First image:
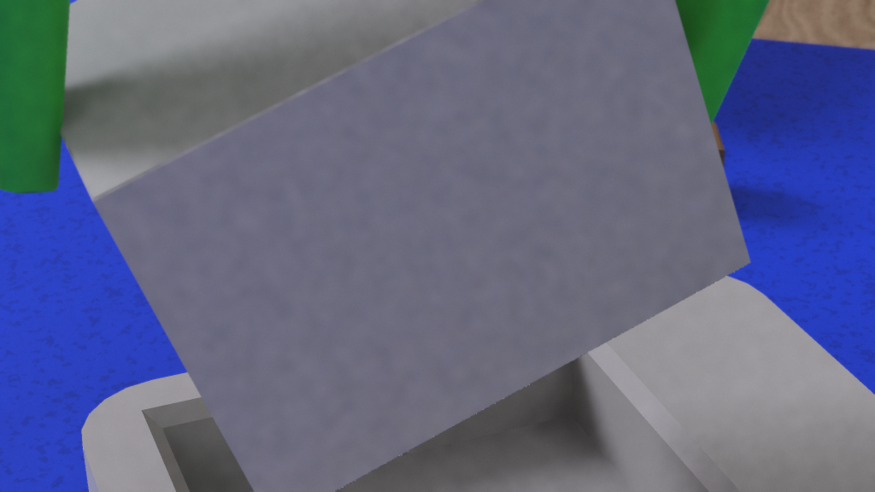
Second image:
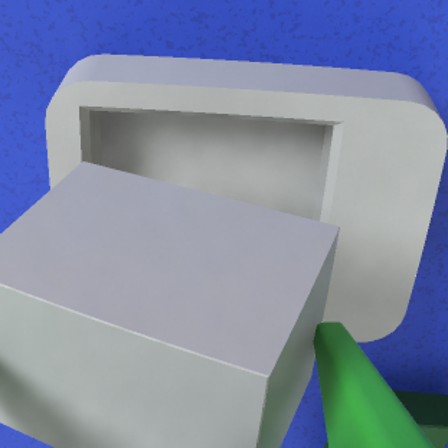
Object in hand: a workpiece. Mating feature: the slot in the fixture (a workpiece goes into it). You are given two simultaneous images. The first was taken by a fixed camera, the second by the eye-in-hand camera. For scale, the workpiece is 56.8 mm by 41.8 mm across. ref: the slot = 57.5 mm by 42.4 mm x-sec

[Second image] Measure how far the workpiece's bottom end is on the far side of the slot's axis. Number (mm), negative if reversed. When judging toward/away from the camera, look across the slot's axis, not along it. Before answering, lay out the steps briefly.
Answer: The second image: leading end at [200, 271], slot at [206, 199]
The first image: leading end at [443, 296], slot at [432, 454]
Let g be the gap along the axis, d the offset away from the second image's camera, and s the offset to the right in the second image
s ≈ 0.5 mm
In the second image it looks 16.0 mm out along the axis: 0.53 g + 0.85 d = 16.0
In the first image it looks 17.7 mm out along the axis: 0.81 g - 0.55 d + 0.18 s = 17.7
Solving: g = 24.3 mm, d = 3.7 mm
So: +3.7
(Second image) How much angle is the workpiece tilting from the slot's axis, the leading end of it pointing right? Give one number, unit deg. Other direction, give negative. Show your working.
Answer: Leading end at [200, 271]
30 mm back along its center line: [138, 360]
If it were straight, that would be at [189, 370]
The difference has a component of 52.7 px left
At about 5.32 px/mm, that's 52.7 / 5.32 = 9.9 mm
Its back end leans asin(9.9 / 30) = 19° that way, so its leading end points right
So: +19
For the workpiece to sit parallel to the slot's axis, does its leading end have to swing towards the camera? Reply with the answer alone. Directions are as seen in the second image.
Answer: No
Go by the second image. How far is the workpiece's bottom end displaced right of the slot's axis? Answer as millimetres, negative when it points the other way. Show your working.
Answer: Leading end at [200, 271], slot at [206, 199]
Gap along the axis ≈ 24.2 mm
Pushed straight in, it lands at [207, 211]
Its miss has a component of 1.9 px right
Scale that way ≈ 4.07 px/mm
Offset = 1.9 / 4.07 = 0.5 mm
So: +0.5
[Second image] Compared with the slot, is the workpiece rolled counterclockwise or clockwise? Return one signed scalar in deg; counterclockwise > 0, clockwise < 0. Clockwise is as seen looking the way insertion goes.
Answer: 0
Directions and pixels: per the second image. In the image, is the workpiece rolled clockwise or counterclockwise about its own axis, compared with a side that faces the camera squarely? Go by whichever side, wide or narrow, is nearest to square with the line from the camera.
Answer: Counterclockwise
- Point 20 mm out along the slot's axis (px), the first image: [429, 313]
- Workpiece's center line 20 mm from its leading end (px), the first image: [383, 157]
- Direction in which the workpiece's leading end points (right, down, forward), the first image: [0.32, 0.76, 0.57]
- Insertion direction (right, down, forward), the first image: [0.02, 0.88, 0.48]
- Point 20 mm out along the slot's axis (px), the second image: [201, 247]
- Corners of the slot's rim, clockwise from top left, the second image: [87, 113], [334, 129], [312, 274], [94, 259]
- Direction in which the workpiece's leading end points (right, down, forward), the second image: [0.44, -0.47, 0.76]
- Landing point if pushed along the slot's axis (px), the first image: [446, 471]
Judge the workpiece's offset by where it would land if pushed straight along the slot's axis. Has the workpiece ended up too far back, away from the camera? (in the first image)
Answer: No
